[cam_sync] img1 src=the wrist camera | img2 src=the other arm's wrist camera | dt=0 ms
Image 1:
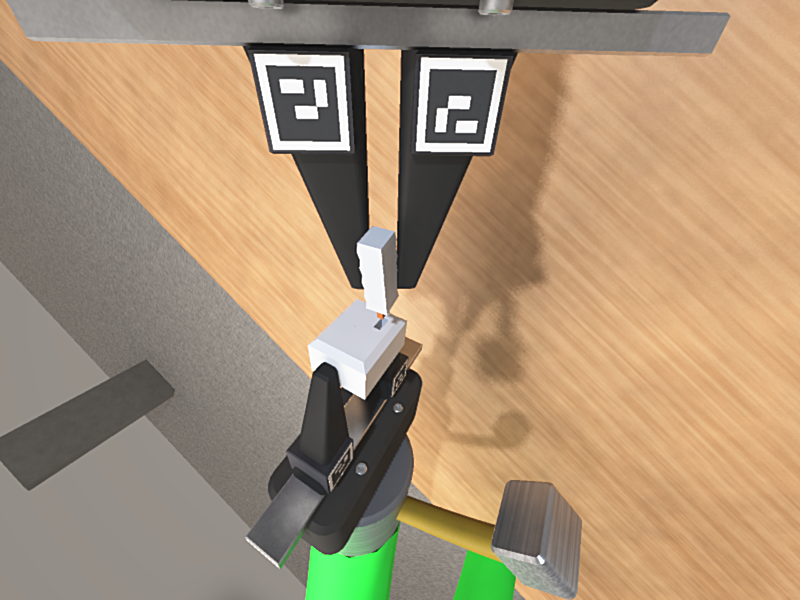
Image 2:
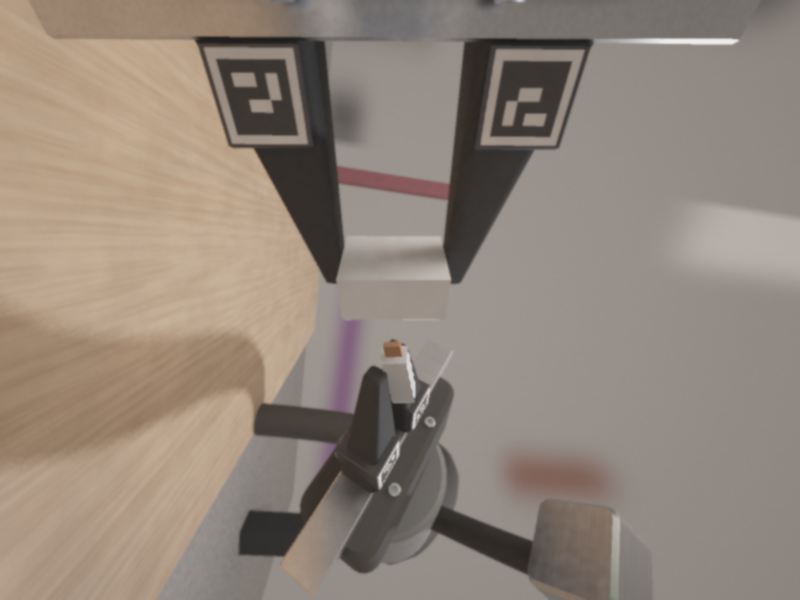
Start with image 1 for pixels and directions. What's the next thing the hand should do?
Swing the grasped piece's rear end 6.2° right and 7.2° away from the camera, pivoting on its leading end. Turn it 3.7° clockwise, as seen from its rear end. Shift the grasped piece 0.07 cm left and 0.64 cm away from the camera. Then slide it straight in.

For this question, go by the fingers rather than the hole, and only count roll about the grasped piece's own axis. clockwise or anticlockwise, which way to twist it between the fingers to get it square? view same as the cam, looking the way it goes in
anticlockwise

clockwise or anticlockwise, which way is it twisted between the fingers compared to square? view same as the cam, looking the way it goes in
clockwise
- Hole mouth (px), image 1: (381, 323)
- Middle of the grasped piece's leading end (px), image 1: (384, 312)
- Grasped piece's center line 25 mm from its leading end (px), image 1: (377, 252)
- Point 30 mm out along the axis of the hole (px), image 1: (385, 251)
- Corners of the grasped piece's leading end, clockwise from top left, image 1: (385, 306), (390, 307), (382, 320), (377, 318)
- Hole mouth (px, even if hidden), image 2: (373, 310)
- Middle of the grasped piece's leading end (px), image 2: (391, 344)
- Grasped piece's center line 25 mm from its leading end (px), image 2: (402, 388)
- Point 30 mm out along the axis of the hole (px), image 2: (377, 372)
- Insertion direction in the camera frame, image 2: [0.01, -0.78, -0.63]
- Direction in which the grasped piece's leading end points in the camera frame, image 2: [-0.16, -0.74, -0.65]
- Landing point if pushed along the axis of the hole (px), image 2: (391, 318)
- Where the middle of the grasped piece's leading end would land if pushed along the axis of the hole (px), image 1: (382, 336)

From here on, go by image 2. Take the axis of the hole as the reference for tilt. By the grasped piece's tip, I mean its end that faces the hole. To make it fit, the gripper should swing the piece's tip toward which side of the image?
Right

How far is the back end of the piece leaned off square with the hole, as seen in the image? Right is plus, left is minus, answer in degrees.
9.3°
